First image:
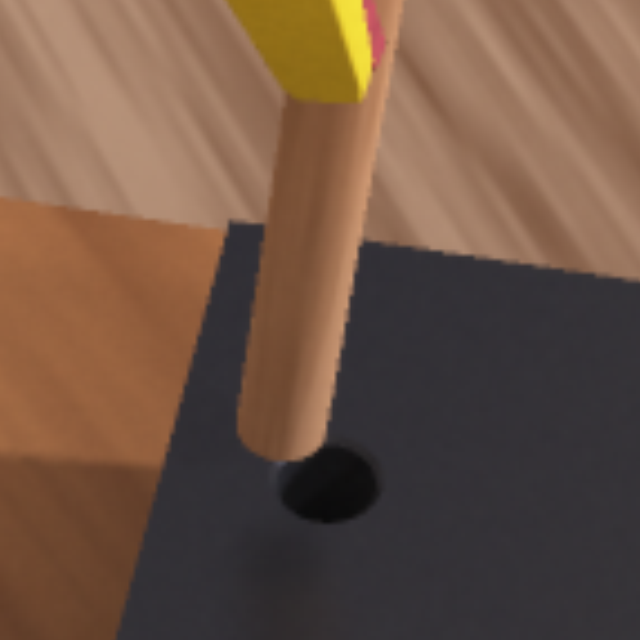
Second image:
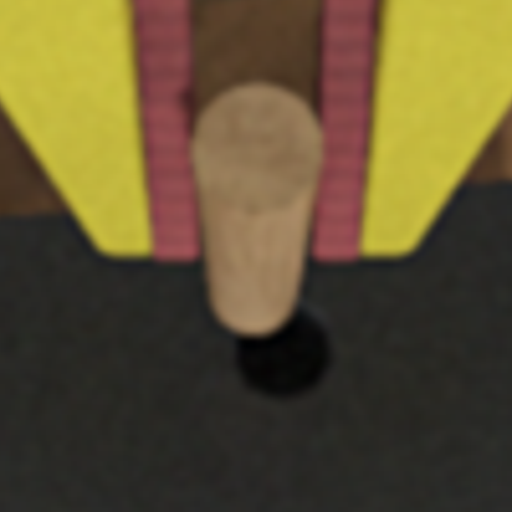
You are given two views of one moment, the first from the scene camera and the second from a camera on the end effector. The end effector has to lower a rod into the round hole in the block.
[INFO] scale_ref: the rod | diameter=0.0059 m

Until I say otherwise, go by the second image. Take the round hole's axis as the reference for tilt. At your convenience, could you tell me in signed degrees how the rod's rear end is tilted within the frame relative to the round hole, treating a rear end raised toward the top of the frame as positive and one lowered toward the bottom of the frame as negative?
-5.6°

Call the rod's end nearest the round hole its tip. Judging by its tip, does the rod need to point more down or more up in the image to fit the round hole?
down

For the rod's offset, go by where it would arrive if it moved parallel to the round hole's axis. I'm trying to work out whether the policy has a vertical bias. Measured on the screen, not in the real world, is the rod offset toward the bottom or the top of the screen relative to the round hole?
Top

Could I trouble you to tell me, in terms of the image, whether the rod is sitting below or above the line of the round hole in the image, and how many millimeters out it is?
Above, 2.6 mm

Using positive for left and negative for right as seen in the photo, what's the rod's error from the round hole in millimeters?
+2.1 mm

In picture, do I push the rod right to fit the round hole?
Yes
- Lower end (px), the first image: [281, 425]
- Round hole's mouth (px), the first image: [326, 478]
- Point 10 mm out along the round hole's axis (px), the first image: [328, 382]
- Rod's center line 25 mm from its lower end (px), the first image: [323, 170]
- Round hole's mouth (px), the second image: [281, 347]
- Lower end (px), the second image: [253, 289]
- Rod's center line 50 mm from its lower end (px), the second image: [256, 174]
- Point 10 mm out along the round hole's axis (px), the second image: [284, 319]
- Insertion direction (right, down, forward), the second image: [-0.01, 0.24, 0.97]
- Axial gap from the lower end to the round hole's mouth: 7.2 mm
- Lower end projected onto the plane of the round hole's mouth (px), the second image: [252, 310]
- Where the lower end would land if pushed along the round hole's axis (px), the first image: [280, 494]

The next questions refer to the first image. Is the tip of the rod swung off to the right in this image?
No.
